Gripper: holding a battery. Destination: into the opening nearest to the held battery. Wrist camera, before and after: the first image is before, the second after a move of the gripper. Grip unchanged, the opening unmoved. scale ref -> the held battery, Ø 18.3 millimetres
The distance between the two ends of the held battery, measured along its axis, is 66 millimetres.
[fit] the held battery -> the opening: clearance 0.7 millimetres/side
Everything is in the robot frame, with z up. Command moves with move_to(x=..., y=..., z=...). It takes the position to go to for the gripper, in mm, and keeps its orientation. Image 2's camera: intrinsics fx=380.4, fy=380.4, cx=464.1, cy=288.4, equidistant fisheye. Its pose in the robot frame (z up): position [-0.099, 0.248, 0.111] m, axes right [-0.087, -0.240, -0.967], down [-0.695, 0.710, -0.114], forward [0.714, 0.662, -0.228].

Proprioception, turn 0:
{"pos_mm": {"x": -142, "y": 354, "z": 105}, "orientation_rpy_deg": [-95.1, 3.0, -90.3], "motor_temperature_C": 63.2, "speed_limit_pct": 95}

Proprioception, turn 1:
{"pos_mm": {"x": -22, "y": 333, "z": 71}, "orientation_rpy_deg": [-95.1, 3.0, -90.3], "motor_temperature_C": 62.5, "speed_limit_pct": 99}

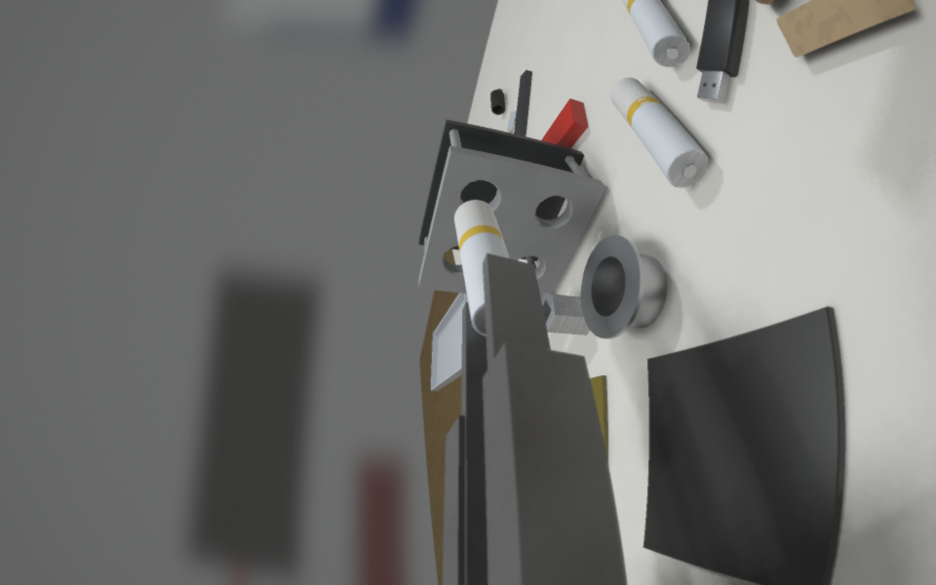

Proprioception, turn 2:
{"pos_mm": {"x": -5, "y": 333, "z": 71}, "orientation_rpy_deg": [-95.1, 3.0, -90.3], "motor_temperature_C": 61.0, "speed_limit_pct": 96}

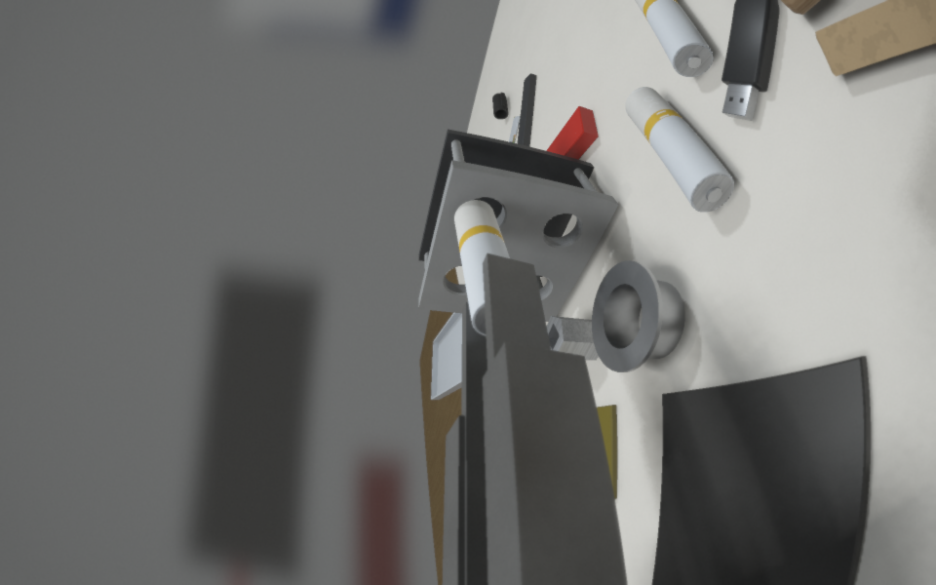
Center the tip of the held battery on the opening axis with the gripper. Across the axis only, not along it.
move_to(x=-5, y=333, z=66)
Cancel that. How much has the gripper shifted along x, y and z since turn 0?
{"x": 137, "y": -21, "z": -34}
